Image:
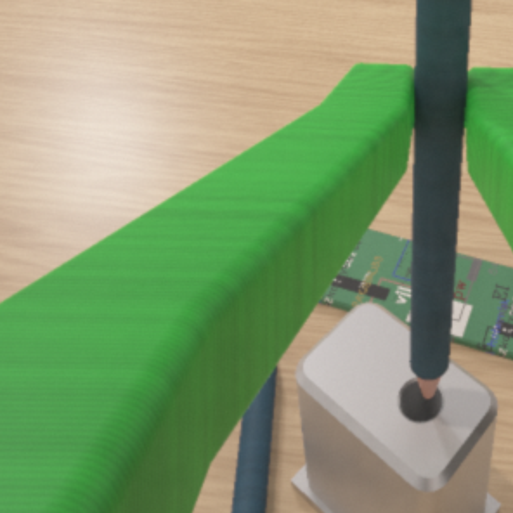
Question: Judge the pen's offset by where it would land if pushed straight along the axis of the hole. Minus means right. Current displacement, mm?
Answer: -1.3 mm
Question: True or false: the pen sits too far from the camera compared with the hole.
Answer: False
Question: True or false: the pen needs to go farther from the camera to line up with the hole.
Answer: True
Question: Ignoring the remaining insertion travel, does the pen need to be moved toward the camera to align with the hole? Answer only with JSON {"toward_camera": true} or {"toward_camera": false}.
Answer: {"toward_camera": false}
